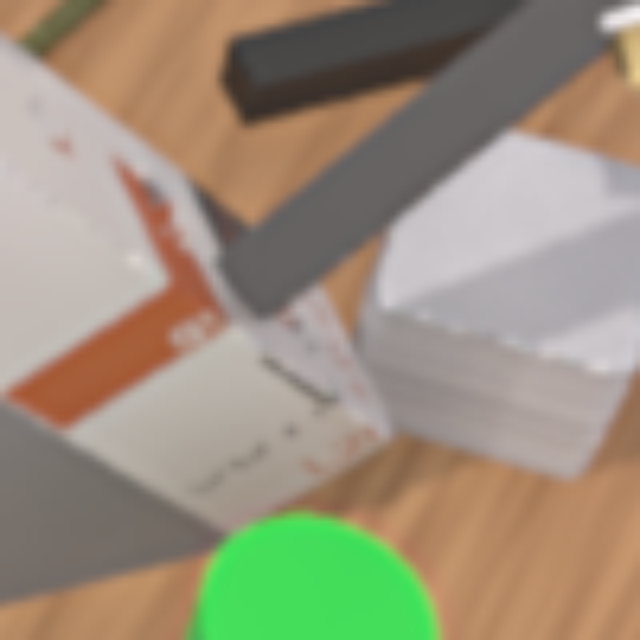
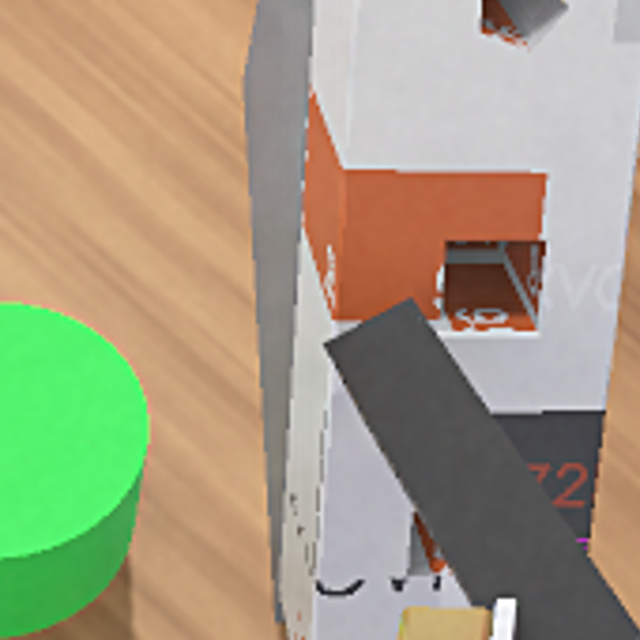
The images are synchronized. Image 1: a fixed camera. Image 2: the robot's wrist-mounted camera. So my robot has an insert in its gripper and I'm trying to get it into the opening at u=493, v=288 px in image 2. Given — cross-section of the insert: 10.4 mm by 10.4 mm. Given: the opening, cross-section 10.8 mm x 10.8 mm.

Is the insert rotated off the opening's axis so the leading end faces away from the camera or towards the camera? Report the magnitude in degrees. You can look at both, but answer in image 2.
Towards, 4 degrees
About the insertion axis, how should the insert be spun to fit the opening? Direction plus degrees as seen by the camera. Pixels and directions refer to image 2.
CW 27°
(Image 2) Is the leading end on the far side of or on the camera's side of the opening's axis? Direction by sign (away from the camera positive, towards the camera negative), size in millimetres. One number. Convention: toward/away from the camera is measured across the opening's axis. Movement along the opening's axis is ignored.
1.3
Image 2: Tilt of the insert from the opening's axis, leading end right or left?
Left
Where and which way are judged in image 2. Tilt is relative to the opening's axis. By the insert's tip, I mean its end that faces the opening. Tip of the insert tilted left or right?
Left
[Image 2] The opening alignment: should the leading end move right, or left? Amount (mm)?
Right, 13.4 mm
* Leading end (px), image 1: [240, 291]
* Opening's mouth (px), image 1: [168, 214]
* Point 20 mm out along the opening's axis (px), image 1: [299, 128]
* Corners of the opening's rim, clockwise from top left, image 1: [134, 168], [172, 196], [203, 260], [165, 232]
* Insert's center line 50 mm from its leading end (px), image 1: [557, 36]
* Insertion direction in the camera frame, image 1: [-0.75, 0.51, 0.41]
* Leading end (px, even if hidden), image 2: [384, 354]
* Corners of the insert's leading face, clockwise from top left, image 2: [329, 342], [406, 301], [438, 366], [362, 406]
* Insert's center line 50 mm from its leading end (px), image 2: [546, 611]
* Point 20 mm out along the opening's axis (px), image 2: [533, 372]
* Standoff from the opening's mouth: 2.4 mm
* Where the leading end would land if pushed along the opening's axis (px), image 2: [380, 344]
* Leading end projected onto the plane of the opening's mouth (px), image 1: [225, 301]
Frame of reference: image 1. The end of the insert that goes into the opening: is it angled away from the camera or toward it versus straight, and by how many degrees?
Toward the camera, 4°
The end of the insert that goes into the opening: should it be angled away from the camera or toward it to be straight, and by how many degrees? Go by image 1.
Away from the camera, 4°
